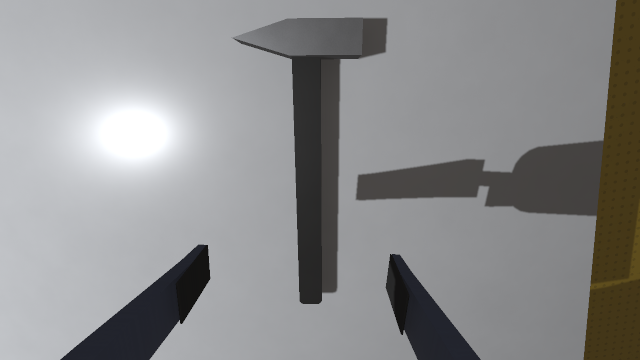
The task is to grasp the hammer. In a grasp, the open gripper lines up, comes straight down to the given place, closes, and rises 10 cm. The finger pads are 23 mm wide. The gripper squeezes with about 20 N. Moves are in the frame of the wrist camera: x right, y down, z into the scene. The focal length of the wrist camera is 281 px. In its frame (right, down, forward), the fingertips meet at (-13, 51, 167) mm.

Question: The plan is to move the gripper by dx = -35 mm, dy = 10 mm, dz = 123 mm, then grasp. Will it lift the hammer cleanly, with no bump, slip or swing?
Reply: No

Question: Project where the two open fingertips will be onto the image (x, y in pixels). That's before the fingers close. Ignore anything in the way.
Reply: (222, 237) and (325, 242)

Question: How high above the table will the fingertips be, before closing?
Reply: 5 mm
